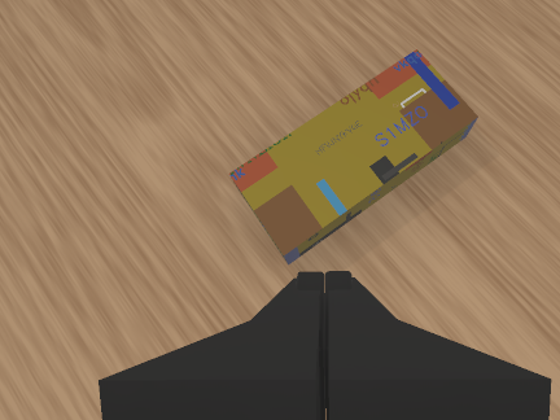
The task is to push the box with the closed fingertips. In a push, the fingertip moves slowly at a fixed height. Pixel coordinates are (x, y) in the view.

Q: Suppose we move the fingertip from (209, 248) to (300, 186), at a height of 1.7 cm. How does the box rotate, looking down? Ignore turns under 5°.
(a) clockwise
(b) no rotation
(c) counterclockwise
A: b
